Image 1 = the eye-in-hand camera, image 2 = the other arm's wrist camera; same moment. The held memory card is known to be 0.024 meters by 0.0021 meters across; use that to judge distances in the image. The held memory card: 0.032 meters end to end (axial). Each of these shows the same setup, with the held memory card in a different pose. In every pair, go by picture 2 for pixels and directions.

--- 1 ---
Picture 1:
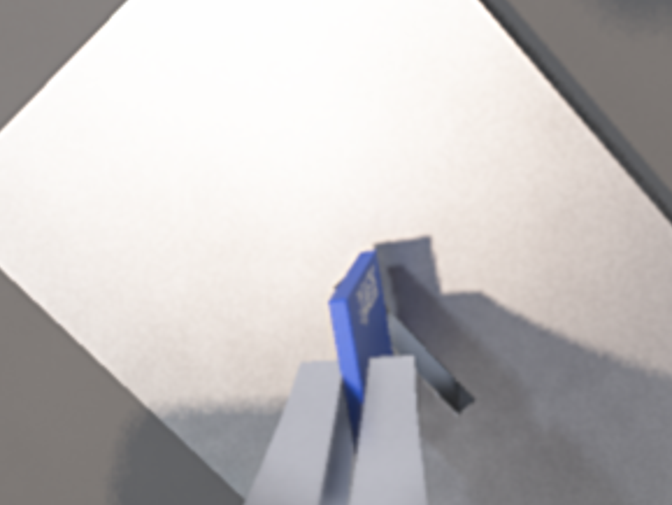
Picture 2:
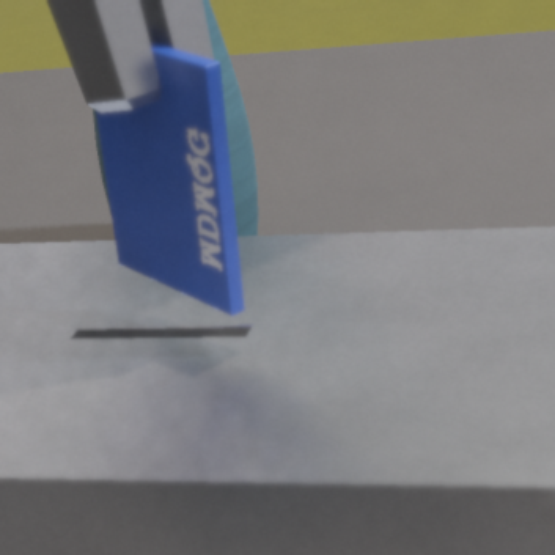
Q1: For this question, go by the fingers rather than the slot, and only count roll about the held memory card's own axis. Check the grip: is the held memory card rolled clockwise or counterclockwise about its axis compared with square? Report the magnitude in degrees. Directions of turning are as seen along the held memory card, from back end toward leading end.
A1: counterclockwise, 5°
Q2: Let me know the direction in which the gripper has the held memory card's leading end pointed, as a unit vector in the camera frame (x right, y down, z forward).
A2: [0.07, 0.83, 0.55]

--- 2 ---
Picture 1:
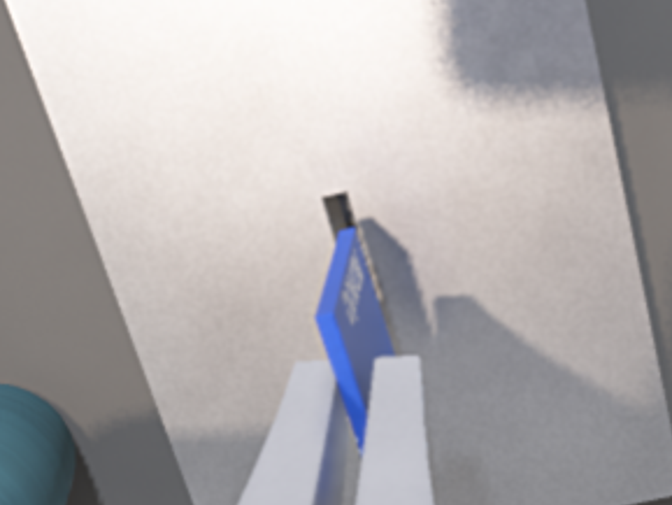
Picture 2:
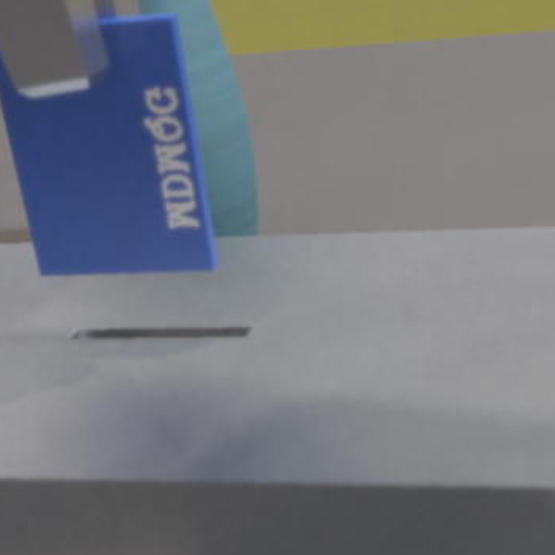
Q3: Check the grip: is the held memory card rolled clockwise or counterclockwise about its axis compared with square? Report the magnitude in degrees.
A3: counterclockwise, 12°
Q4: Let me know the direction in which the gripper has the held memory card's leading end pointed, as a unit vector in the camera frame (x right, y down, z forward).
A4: [0.13, 0.85, 0.50]

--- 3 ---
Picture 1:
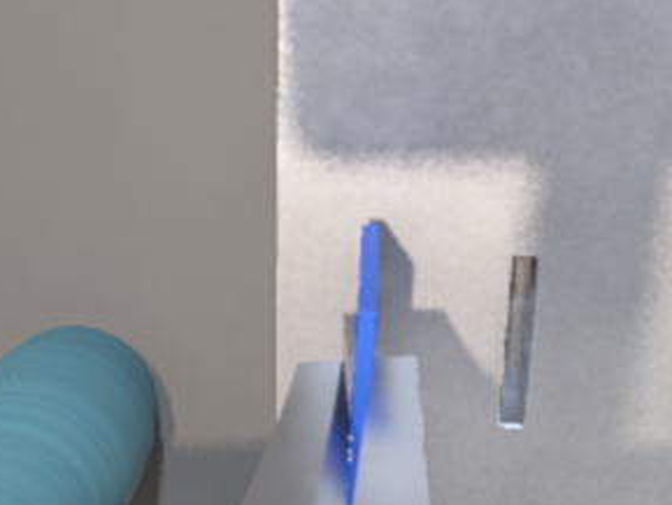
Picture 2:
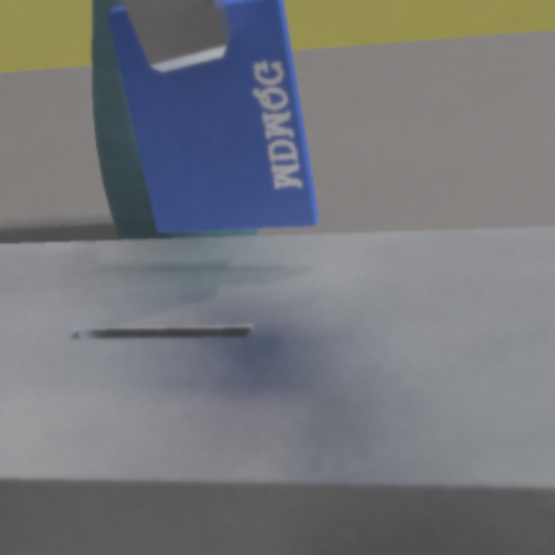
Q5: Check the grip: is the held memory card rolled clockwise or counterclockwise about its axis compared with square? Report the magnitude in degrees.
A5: clockwise, 8°
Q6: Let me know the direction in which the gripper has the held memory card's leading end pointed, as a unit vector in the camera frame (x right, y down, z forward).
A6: [0.16, 0.82, 0.54]

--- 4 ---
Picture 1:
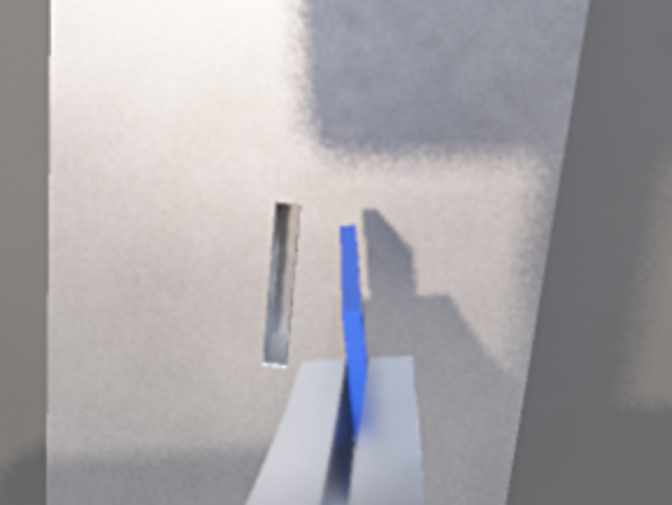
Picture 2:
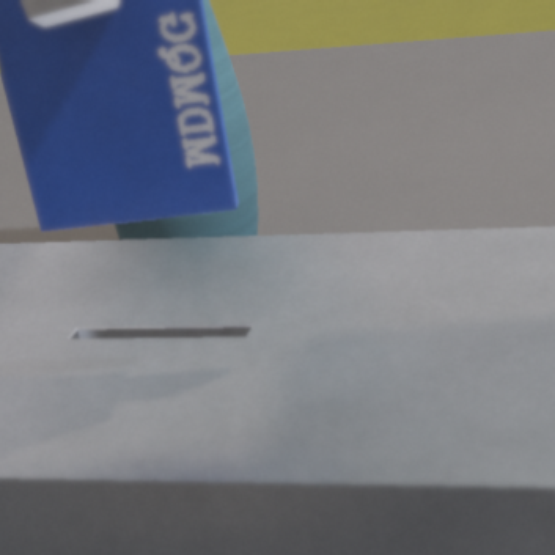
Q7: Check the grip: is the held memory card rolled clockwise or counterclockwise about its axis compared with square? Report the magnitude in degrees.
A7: 0°
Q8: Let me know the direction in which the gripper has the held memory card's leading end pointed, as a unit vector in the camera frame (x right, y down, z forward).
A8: [0.14, 0.82, 0.55]

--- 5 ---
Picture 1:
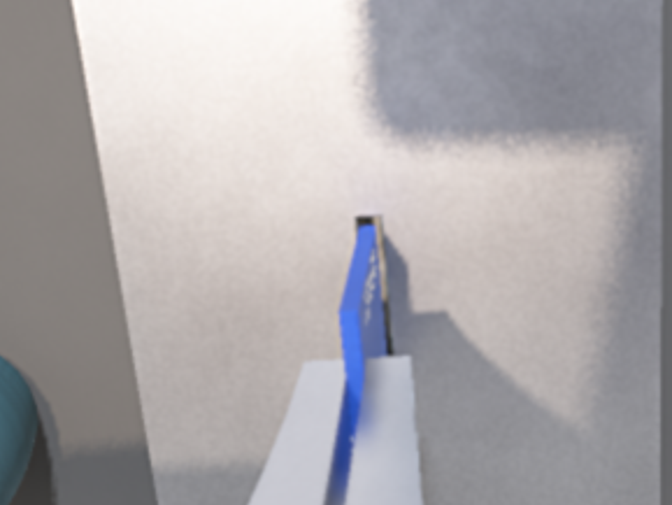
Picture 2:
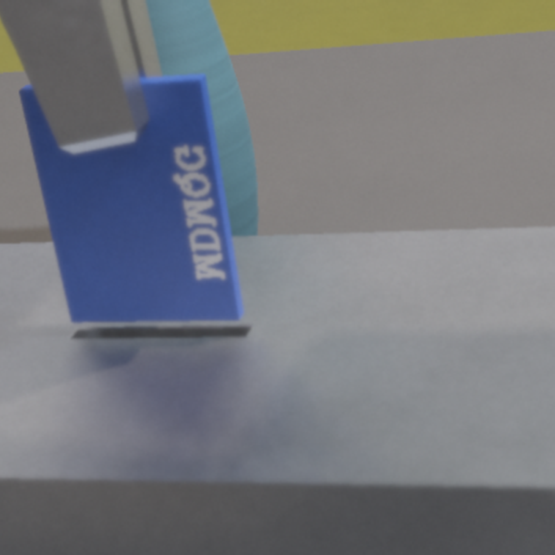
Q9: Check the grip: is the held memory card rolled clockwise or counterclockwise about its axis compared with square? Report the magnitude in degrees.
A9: 0°
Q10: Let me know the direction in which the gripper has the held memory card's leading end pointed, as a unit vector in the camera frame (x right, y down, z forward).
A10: [0.13, 0.85, 0.50]
